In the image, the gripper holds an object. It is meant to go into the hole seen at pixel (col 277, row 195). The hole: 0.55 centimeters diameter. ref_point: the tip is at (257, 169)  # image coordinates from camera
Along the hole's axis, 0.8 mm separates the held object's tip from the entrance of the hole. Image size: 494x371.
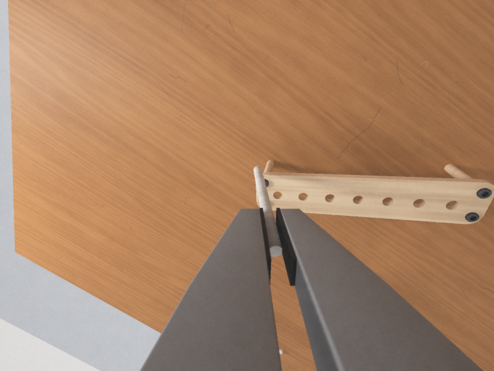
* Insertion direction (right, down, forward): [0.21, -0.47, 0.86]
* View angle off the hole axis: 32°
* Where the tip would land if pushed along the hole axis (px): (257, 169)
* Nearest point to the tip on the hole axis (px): (277, 196)
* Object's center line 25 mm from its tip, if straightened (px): (248, 191)
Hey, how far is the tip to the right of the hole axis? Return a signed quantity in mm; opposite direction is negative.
-15.5
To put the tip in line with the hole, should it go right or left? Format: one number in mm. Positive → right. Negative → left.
15.5
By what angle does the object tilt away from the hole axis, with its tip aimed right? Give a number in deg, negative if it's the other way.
-15
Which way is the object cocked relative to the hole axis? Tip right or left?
Left
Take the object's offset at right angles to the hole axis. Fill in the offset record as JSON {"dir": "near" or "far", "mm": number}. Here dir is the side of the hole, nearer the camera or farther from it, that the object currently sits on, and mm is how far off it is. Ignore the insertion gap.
{"dir": "near", "mm": 13.6}
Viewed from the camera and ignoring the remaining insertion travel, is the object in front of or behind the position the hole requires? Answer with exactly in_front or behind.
in_front
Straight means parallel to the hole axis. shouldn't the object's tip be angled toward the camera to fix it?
yes
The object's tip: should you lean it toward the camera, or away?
toward
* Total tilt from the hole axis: 15°
